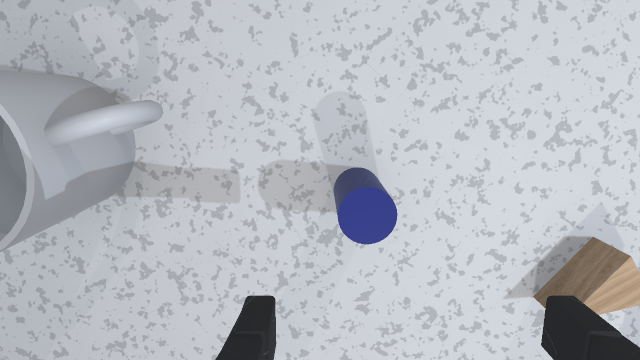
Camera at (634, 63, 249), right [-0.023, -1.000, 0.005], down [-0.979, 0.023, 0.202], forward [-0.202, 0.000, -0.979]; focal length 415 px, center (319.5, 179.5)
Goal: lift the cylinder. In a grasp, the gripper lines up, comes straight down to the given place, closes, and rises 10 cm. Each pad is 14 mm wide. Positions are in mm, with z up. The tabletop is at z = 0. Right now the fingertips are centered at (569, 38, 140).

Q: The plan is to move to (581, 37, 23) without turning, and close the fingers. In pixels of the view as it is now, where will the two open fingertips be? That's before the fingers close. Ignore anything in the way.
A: (297, 190) and (435, 190)

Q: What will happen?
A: It's held firmly, and lifts cleanly.
